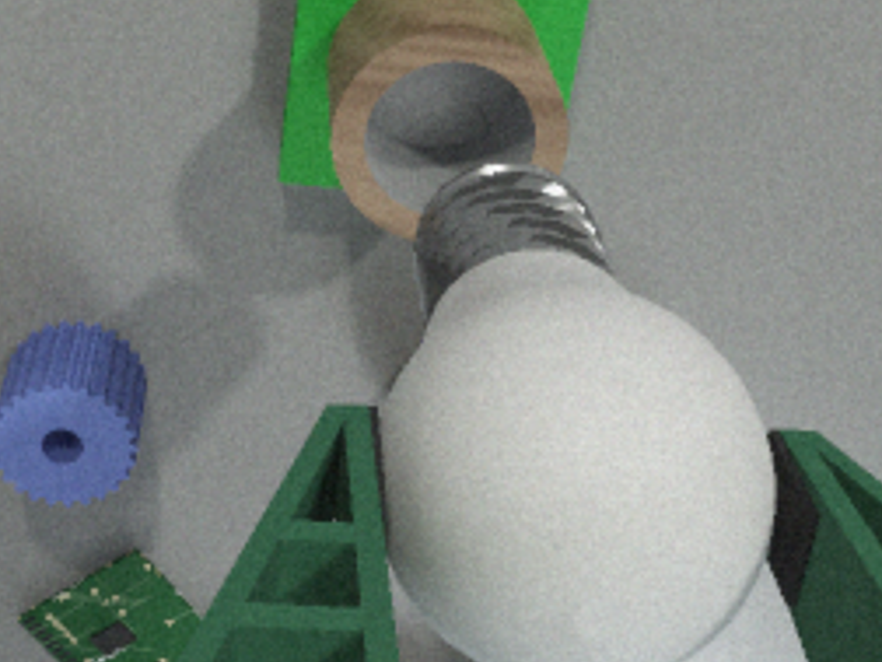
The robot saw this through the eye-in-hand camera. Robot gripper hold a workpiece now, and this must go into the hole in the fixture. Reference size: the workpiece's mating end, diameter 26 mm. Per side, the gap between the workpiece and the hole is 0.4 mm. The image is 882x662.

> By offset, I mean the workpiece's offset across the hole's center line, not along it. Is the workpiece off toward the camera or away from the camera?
away from the camera
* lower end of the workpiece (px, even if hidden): (503, 239)
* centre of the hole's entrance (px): (449, 140)
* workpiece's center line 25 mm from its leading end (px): (529, 336)
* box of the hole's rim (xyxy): [364, 61, 535, 216]
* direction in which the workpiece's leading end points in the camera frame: [0.00, -0.41, 0.91]
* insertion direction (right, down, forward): [0.00, -0.41, 0.91]
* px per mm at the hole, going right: 6.5
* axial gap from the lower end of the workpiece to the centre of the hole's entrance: 27.3 mm
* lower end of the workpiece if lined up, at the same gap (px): (469, 224)
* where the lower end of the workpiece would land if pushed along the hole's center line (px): (480, 154)
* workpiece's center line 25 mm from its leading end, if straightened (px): (529, 336)
